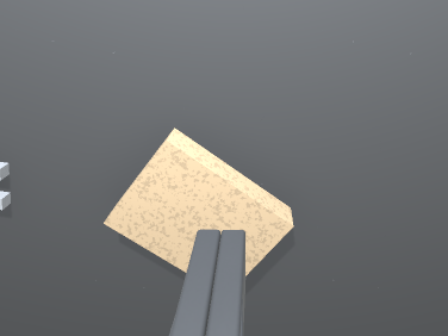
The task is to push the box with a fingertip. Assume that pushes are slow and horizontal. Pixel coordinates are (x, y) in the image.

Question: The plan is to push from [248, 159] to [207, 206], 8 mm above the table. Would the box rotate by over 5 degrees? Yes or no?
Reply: No
